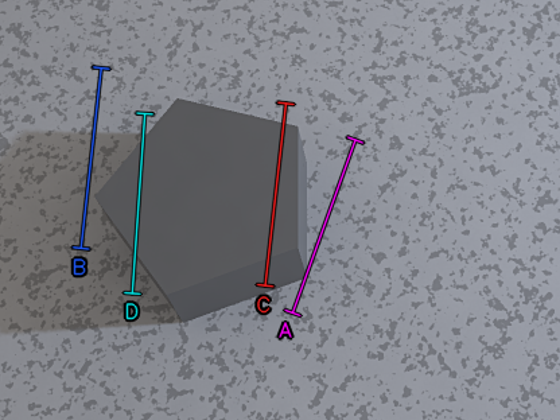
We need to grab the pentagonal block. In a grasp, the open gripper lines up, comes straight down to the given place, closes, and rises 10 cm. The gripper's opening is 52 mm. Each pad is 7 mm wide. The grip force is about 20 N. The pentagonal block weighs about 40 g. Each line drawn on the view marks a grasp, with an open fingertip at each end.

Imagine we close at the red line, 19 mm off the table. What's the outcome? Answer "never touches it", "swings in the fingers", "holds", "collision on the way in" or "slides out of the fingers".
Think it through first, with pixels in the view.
Open fingertips: (265, 285) and (285, 103)
Way in: clear.
The fingers overlap it by 3 mm from their tips.
Width at the pads: 39 mm
Once gripped, the pads press on it about 20° from head-on.
Weight: about 40 g
Center of mass: (214, 207), 18 mm horizontally from the middle of where it's gripped
The pads can hold that.
Answer: holds
